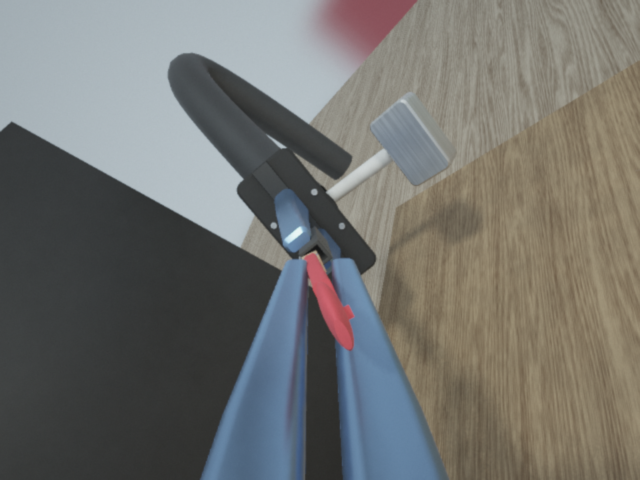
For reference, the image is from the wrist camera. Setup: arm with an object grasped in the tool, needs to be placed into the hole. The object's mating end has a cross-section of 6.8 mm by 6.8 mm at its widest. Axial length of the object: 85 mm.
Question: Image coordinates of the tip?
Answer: (312, 260)
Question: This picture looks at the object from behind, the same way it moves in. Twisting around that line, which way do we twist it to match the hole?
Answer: Counterclockwise.
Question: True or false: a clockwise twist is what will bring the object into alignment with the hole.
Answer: False
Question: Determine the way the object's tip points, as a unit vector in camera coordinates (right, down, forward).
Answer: [-0.09, -0.12, 0.99]
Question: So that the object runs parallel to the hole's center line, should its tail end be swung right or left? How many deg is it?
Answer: 3 deg left
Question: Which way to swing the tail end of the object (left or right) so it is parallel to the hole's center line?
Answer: Left
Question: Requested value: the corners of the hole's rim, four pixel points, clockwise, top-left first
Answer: (303, 255), (317, 244), (327, 257), (314, 268)
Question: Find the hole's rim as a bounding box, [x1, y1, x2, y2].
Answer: [303, 244, 327, 268]
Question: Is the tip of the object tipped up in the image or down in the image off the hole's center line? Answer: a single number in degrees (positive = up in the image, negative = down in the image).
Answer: -3
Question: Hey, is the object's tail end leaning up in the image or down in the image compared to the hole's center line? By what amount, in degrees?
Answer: 3 deg up
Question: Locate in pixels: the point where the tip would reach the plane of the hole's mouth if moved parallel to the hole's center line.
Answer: (311, 257)
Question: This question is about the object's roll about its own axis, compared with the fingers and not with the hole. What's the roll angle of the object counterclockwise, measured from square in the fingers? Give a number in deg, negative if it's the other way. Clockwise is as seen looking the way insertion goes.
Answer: 24
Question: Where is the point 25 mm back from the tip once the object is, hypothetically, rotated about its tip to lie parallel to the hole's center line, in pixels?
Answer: (313, 275)
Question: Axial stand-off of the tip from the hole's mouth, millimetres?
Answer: Unclear from nearly end-on: roughly 0 to 13 mm. A look from the side would help.
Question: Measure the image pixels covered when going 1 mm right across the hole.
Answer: 2.2
